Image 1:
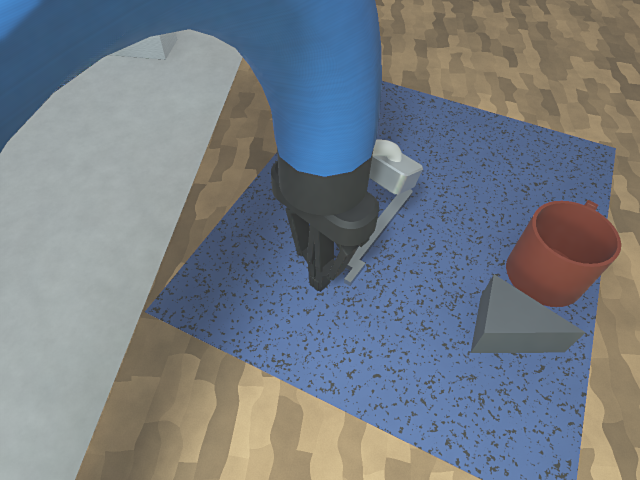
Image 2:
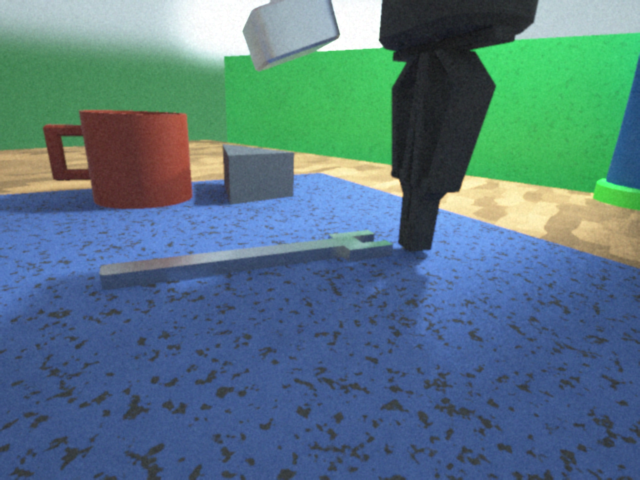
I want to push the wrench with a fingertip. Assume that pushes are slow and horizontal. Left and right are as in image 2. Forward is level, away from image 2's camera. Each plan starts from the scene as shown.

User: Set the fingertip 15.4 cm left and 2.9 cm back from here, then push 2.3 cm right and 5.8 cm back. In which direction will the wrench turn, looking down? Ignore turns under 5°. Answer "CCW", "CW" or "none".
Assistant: CCW

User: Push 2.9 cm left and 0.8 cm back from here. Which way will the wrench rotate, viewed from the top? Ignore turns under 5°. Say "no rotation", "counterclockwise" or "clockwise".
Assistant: no rotation

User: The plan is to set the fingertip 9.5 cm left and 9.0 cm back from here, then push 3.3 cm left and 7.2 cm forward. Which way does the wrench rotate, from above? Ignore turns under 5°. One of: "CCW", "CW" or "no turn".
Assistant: CW

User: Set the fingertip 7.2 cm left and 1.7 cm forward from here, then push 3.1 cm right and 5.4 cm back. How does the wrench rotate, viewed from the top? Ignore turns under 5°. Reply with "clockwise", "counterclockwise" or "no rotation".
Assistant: clockwise

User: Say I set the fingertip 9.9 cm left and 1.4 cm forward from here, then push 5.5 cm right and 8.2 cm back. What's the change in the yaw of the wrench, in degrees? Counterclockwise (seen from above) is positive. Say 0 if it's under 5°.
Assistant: -37

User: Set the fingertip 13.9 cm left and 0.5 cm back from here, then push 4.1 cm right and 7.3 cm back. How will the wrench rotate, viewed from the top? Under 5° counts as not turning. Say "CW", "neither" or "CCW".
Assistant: CCW

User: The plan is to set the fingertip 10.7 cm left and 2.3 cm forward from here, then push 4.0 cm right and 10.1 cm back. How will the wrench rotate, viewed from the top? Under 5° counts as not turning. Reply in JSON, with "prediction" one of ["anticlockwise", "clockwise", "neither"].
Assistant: {"prediction": "clockwise"}

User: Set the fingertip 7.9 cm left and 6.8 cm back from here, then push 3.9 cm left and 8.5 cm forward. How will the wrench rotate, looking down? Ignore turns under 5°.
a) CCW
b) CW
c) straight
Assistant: b

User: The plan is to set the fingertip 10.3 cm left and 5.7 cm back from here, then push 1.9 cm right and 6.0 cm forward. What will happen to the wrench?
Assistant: It slides, and turns clockwise by about 10° (seen from above).

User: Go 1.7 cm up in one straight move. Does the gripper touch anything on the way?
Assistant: No.

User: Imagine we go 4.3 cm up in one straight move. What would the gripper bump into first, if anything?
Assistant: Nothing
